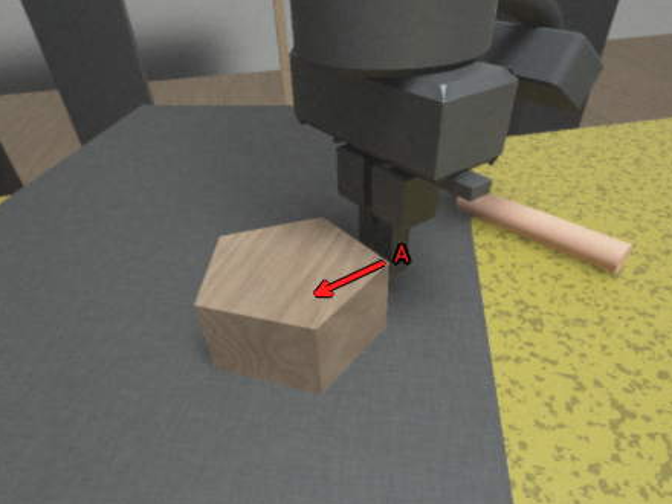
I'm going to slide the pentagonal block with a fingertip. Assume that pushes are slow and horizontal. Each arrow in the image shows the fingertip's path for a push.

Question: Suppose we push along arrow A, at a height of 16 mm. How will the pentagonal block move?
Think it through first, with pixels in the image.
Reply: The push goes from (382, 263) to (317, 293).
In the image, it goes mostly left.
The center of mass is at (293, 298). Projected to the push's height, it's at (293, 303).
The push's line passes through the center of mass.
Pushing left, through the center of mass, slides it with almost no turn.
Answer: It slides along with almost no turn.
